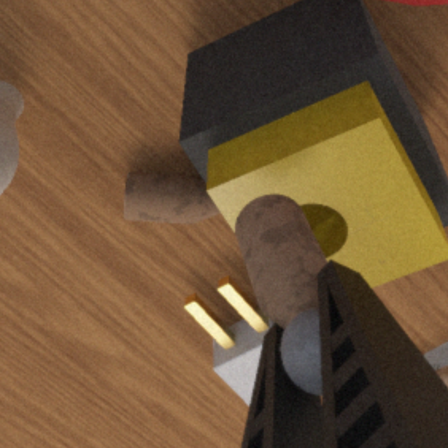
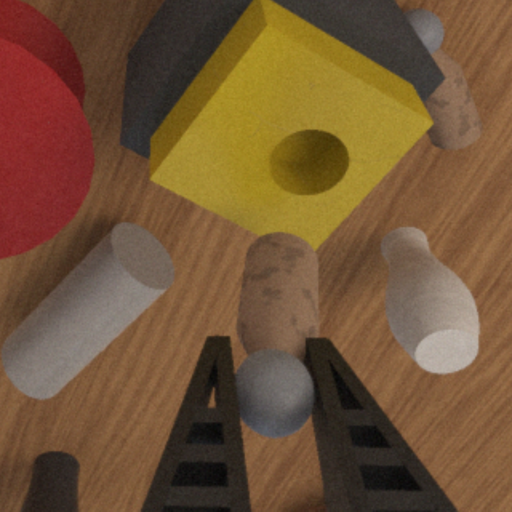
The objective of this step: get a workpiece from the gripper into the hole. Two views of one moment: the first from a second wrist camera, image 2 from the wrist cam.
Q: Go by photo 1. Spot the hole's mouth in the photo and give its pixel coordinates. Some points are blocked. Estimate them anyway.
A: (311, 232)

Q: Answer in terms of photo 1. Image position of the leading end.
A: (268, 223)

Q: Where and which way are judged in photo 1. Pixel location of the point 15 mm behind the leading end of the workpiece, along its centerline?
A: (290, 276)

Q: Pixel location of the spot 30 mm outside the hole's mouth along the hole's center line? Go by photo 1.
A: (328, 357)

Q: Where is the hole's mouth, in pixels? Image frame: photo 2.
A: (309, 163)

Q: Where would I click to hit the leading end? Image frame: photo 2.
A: (281, 261)

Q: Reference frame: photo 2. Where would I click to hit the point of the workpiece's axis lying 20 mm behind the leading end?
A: (276, 337)

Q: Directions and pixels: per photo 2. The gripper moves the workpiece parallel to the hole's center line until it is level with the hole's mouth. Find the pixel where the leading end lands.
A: (274, 222)

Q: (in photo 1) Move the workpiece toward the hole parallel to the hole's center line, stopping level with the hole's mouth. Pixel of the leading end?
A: (266, 185)

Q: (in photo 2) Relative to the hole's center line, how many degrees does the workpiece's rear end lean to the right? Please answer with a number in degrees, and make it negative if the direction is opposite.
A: -8.2

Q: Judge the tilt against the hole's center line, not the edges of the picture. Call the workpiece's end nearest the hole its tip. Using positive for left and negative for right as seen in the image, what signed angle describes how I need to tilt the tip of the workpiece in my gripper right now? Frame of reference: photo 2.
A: 8.2°

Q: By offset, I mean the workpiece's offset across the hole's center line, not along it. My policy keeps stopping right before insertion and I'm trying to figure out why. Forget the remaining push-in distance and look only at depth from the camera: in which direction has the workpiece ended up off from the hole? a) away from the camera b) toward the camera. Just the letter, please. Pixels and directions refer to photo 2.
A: a

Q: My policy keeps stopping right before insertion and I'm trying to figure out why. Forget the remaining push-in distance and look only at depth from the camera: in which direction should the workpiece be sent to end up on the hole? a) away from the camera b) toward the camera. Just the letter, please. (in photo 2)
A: b

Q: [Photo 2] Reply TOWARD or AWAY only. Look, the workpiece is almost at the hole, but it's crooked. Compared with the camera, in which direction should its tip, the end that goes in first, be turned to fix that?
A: TOWARD

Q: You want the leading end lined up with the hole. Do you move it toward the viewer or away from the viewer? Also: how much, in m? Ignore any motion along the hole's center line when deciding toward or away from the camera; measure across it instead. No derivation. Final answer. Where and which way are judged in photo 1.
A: Away, 0.0126 m

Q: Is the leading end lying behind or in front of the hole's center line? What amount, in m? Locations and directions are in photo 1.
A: In front, 0.0126 m
